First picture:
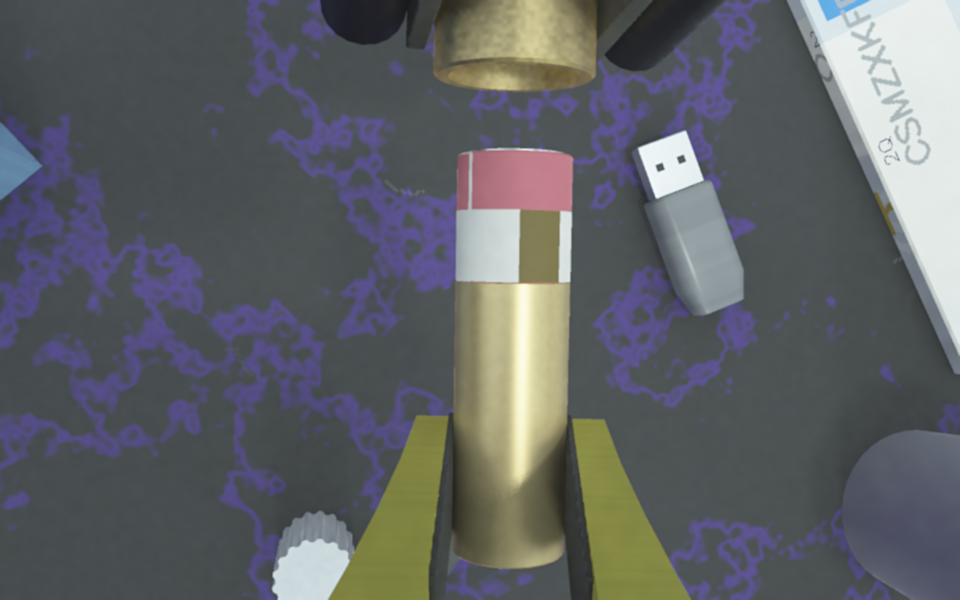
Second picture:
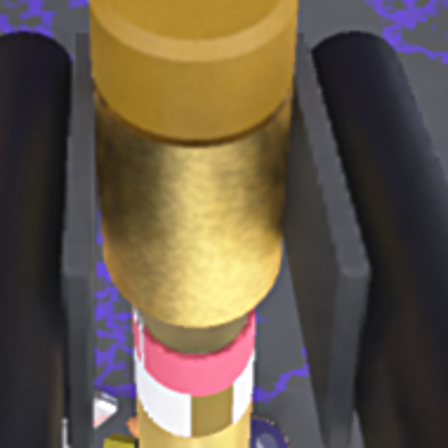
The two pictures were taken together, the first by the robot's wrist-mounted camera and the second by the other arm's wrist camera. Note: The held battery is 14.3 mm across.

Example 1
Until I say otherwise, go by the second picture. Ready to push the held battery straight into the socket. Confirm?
Yes. It's lined up and straight, so push it straight in.
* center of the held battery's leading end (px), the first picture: [515, 154]
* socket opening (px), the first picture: [514, 77]
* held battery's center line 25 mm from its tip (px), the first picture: [511, 355]
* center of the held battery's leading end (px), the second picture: [193, 299]
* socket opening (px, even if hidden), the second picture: [191, 244]
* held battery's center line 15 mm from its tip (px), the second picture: [193, 374]
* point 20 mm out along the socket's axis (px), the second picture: [191, 349]
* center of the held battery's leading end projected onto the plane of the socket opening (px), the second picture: [193, 247]
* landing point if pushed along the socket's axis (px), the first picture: [516, 77]
